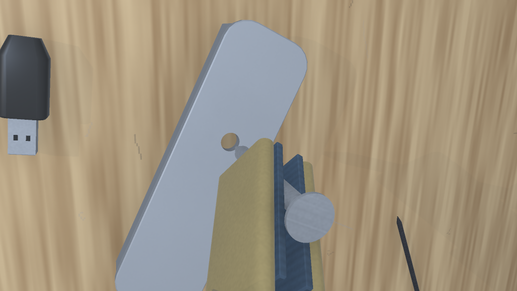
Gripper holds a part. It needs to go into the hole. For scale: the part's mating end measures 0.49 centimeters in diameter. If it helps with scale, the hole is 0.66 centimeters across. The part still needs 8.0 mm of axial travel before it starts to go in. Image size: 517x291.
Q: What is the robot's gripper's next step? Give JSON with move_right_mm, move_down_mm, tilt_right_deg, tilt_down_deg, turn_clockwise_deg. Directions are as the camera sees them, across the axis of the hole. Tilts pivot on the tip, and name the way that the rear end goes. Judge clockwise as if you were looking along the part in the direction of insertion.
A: {"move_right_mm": 0.2, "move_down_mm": 0.2, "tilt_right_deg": 0, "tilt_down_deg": 0, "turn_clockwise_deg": 0}

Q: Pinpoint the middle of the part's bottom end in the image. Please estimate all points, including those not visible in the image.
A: [236, 147]

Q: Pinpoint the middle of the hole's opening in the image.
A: [230, 142]

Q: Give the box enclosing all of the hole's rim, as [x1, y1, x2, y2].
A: [220, 132, 239, 151]

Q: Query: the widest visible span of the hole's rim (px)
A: 19 px

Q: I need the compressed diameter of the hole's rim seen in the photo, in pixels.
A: 18 px

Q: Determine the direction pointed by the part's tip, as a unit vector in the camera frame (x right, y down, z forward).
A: [-0.30, -0.25, 0.92]

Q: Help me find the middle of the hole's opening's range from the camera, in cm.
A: 14.5 cm

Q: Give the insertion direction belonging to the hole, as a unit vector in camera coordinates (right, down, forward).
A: [-0.31, -0.26, 0.92]

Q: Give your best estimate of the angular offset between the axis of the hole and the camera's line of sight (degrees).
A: 20.9°

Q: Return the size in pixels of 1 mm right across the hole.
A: 2.8
